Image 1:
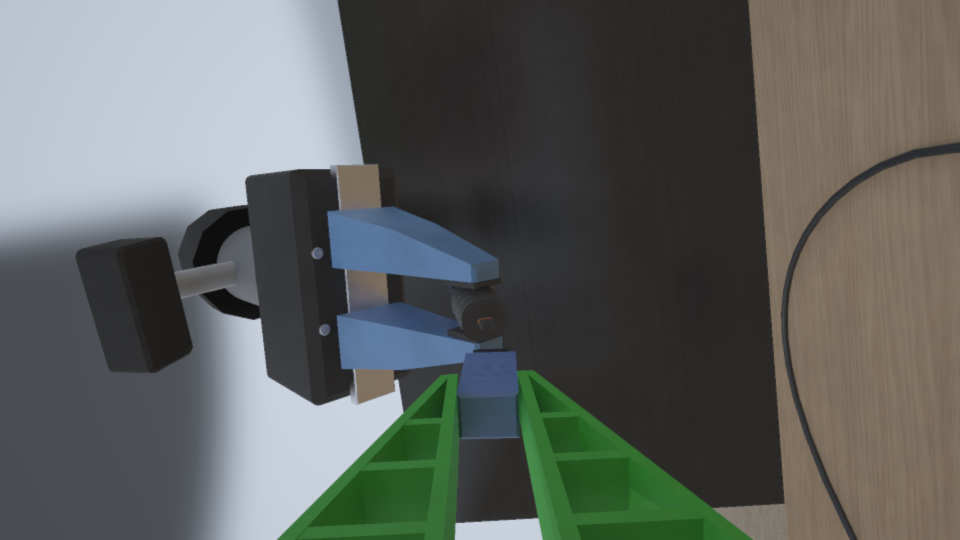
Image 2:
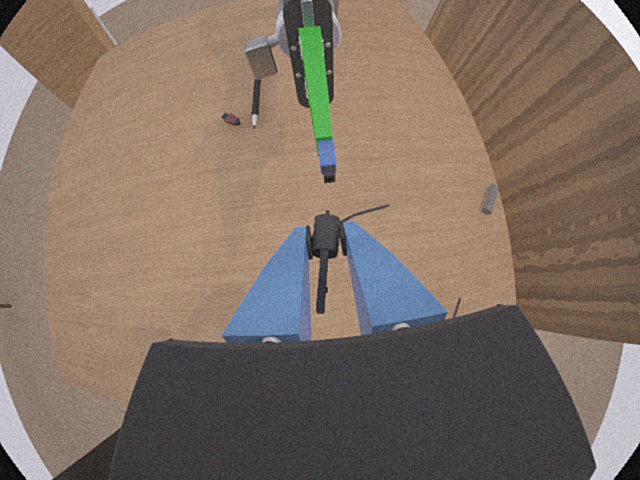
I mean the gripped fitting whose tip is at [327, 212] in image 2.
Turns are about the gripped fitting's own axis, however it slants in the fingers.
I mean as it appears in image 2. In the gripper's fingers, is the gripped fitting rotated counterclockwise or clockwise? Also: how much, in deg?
Clockwise, 2°
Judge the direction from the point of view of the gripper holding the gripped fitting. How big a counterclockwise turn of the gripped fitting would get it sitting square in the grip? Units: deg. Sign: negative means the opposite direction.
2
